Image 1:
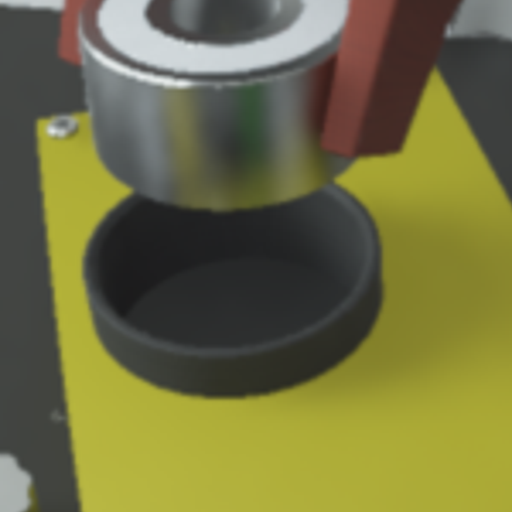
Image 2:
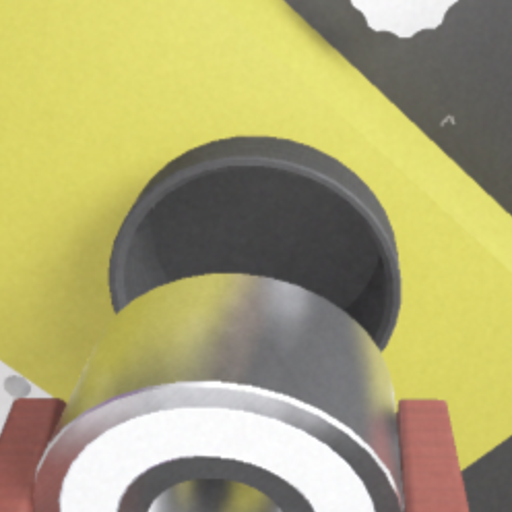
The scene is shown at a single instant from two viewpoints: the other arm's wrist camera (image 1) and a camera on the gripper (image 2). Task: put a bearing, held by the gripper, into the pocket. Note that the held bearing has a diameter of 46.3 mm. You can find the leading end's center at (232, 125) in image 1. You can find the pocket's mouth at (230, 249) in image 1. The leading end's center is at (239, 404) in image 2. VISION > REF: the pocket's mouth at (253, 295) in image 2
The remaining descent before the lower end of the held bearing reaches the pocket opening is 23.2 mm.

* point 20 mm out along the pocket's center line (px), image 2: (239, 365)
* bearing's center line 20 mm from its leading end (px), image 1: (224, 19)
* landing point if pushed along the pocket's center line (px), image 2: (256, 317)
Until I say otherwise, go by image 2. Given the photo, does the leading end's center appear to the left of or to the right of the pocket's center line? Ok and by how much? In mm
right, 1 mm
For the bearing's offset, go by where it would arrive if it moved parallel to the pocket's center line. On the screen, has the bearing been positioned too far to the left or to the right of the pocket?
It has been positioned too far to the right.
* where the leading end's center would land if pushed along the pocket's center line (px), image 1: (245, 234)
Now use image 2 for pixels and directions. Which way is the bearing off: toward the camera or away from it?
Away from the camera, 4 mm.
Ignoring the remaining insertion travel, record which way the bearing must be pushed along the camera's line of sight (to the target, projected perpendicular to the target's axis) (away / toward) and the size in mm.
Toward, 4 mm
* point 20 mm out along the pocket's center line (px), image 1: (219, 156)
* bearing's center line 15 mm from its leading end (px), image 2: (225, 483)
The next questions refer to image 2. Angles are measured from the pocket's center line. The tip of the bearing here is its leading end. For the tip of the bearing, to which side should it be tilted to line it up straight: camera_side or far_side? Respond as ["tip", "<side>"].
["tip", "far_side"]
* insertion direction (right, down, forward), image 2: [0.05, -0.42, 0.91]
